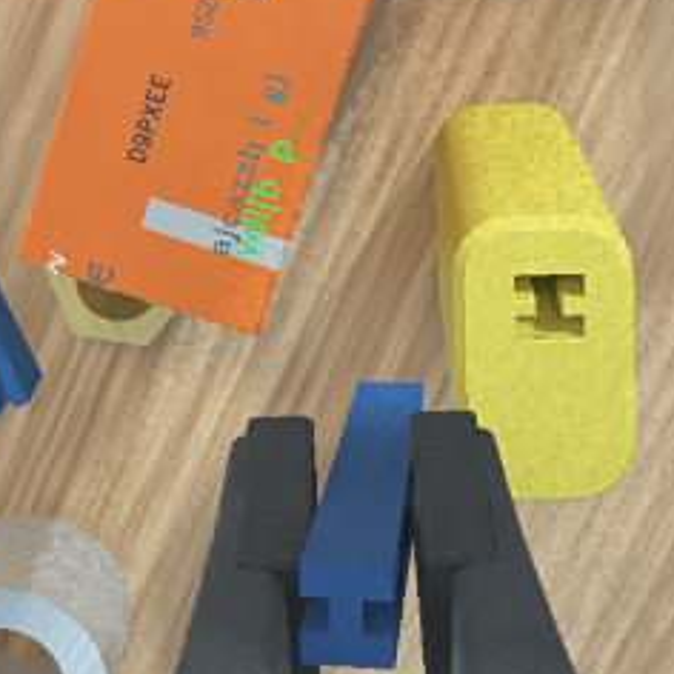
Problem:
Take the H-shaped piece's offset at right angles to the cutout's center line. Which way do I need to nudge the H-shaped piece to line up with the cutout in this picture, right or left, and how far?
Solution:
Right, 20 mm
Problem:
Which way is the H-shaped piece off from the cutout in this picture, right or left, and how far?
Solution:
Left, 20 mm
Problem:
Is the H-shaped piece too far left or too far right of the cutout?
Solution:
left
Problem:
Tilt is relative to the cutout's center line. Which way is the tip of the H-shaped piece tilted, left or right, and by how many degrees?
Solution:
Right, 4 degrees
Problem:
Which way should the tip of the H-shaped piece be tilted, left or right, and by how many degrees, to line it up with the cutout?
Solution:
Left, 4 degrees
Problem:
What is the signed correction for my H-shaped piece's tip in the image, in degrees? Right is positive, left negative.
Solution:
-4°
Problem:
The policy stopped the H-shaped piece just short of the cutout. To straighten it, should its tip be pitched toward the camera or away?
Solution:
Its tip should be pitched toward the camera.
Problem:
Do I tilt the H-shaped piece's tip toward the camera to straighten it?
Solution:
Yes.
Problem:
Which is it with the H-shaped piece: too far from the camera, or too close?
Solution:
Too far from the camera, 8 mm.
